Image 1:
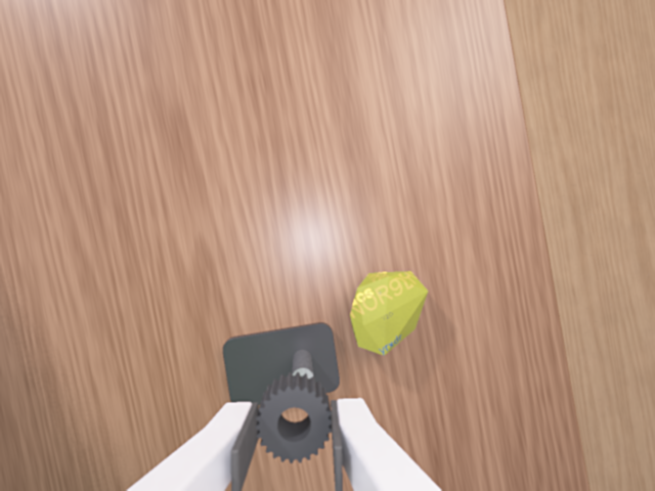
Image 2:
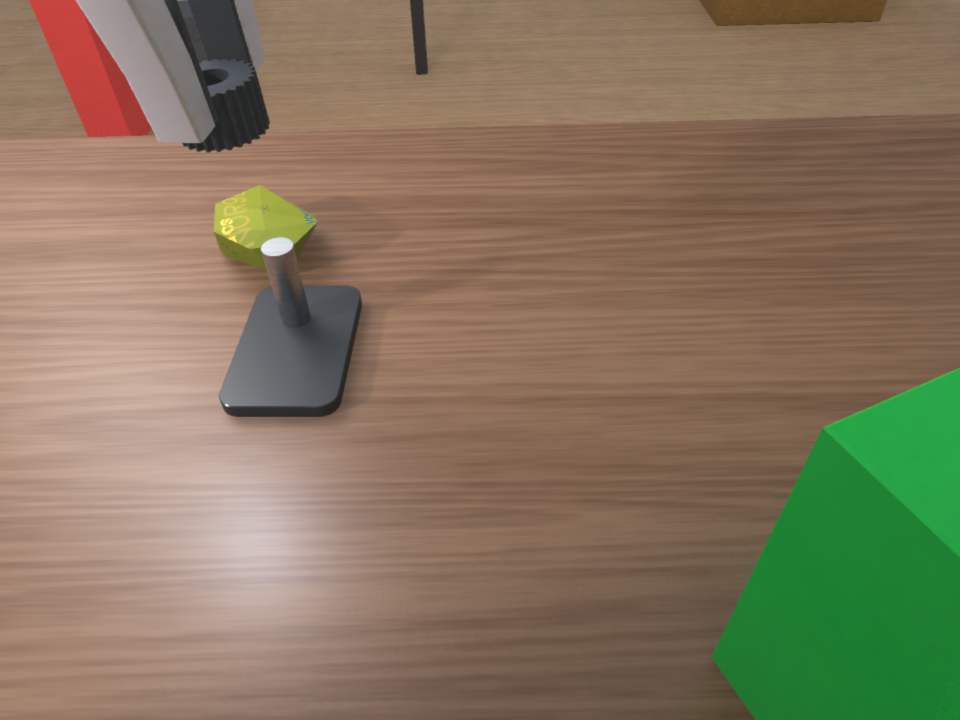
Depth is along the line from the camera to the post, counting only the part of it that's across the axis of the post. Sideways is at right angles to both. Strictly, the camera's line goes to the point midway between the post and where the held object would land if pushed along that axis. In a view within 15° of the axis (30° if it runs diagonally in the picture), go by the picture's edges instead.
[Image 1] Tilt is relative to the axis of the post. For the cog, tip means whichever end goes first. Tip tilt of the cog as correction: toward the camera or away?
As correction, the tip should be tilted 2° toward the camera.

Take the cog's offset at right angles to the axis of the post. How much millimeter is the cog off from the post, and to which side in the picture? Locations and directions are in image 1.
3.1 mm to the left

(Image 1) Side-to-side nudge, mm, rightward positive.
3.1 mm

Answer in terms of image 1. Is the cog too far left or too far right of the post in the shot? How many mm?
Left, 3.1 mm

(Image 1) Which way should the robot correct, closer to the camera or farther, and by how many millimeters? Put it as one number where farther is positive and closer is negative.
+4.9 mm

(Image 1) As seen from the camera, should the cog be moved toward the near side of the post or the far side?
far

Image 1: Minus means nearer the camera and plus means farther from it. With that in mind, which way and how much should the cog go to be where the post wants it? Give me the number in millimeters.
+4.9 mm
